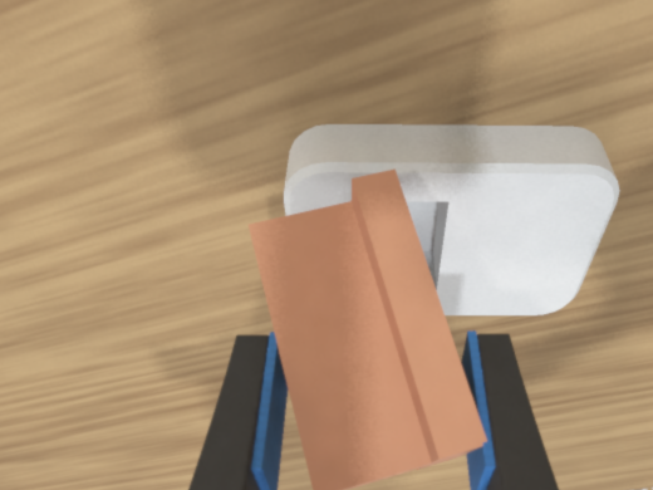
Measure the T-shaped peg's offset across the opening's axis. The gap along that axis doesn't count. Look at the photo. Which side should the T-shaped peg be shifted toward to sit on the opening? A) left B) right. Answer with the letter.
B

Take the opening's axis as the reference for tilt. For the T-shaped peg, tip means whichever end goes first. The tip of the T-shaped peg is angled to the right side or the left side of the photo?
It is angled to the left side.

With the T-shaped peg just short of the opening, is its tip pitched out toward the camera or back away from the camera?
Out toward the camera

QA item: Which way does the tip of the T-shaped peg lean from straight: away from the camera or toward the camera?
The tip leans 20° toward the camera.

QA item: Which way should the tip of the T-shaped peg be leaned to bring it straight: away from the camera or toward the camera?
The tip should be leaned 20° away from the camera.

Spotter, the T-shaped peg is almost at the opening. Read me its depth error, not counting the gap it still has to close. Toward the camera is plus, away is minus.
+16.3 mm
